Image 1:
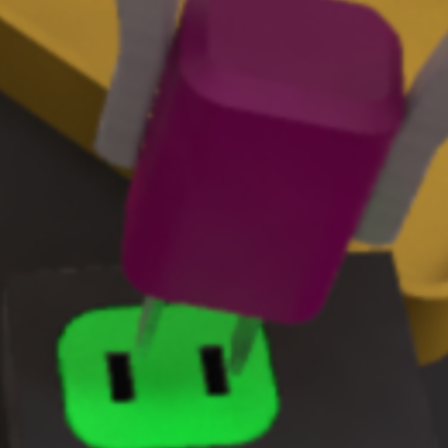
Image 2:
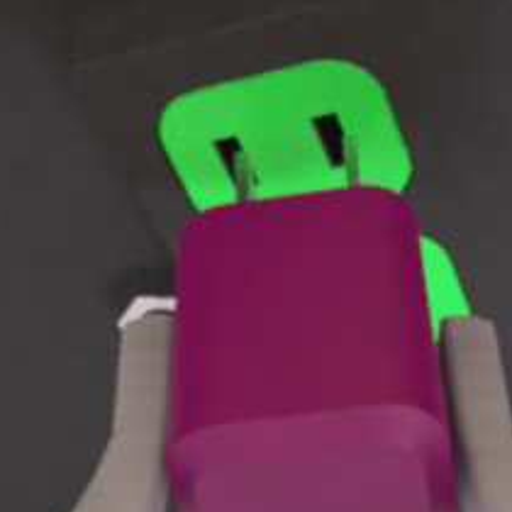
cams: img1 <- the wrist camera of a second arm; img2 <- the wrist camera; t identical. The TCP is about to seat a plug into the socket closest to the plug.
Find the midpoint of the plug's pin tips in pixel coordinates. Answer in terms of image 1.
(188, 350)
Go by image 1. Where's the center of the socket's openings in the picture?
(167, 373)
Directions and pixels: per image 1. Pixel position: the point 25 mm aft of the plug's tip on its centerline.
(232, 227)
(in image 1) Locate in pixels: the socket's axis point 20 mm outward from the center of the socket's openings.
(178, 286)
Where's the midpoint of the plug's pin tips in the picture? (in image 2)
(298, 164)
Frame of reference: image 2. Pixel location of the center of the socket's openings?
(284, 152)
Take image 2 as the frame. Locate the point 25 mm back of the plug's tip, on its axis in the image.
(305, 295)
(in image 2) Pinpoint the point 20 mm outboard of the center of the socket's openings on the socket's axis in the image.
(266, 265)
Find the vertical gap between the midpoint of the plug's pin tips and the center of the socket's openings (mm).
4
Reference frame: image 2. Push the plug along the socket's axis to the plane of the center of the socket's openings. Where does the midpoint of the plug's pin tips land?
(302, 142)
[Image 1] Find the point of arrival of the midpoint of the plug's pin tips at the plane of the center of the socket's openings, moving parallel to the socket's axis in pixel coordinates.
(186, 366)
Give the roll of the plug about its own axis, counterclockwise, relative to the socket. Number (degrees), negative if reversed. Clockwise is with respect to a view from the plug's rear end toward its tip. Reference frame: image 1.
-11
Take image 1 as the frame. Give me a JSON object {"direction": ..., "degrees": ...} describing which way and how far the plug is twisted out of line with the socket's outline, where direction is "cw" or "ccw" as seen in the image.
{"direction": "cw", "degrees": 11}
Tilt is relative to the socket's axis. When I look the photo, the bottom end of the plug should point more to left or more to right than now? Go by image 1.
right
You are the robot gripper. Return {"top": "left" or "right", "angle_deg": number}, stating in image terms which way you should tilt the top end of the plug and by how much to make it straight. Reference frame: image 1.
{"top": "left", "angle_deg": 8}
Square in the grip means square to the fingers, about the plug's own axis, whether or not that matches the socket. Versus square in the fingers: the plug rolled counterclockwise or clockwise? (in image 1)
Counterclockwise
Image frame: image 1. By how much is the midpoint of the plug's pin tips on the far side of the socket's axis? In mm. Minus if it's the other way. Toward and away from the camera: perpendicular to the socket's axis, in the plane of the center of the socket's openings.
1
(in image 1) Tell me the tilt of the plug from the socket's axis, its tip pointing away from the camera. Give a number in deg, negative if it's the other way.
-5
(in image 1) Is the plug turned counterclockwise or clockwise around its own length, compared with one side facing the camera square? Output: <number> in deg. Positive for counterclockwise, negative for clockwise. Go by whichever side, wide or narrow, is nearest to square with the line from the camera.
13
